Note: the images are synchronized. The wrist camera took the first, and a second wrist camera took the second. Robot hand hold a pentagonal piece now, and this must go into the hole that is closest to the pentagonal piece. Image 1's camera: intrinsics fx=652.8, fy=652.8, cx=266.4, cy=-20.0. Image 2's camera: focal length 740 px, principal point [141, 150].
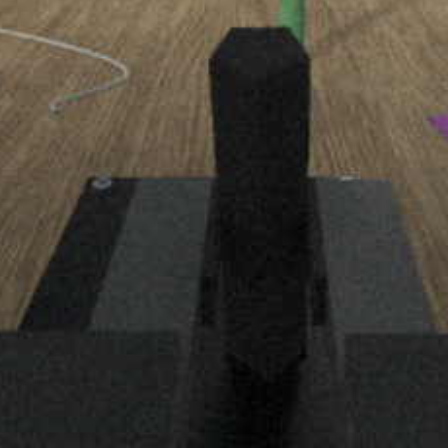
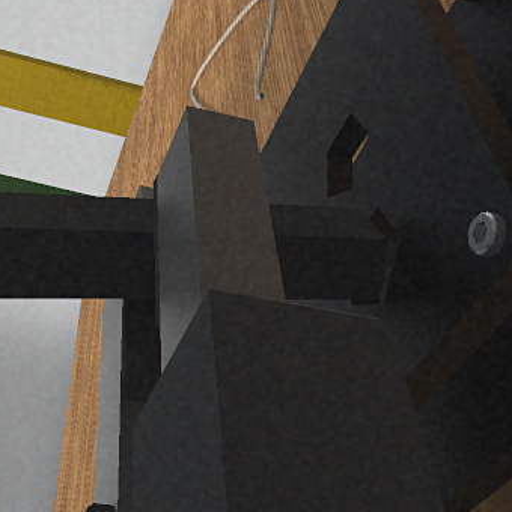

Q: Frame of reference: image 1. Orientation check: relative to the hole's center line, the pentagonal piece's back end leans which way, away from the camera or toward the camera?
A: Toward

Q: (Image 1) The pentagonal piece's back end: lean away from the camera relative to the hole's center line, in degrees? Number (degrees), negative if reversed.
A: -13.5

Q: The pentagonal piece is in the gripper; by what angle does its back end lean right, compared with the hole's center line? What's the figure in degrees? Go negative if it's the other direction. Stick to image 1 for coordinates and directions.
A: -1.3

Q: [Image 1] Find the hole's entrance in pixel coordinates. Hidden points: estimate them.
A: [266, 347]

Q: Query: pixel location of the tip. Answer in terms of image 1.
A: [266, 340]

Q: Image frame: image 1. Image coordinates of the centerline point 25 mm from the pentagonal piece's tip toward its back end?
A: [264, 252]

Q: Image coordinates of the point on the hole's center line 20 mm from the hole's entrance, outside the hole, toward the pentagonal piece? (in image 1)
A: [266, 261]

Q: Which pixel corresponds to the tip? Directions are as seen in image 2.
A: [361, 257]

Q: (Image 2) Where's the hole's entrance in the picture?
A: [371, 260]

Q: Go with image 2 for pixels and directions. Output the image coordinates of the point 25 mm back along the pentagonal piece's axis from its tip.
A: [220, 254]

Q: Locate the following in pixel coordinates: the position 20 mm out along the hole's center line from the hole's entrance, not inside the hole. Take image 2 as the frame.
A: [257, 233]

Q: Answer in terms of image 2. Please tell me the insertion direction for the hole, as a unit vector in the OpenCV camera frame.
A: [0.96, 0.24, 0.14]

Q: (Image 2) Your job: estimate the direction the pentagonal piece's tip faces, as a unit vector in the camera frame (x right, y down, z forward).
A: [0.95, 0.06, 0.30]

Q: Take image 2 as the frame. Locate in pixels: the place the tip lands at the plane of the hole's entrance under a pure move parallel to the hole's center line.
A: [372, 260]

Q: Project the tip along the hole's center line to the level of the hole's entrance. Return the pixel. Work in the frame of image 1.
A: [266, 348]
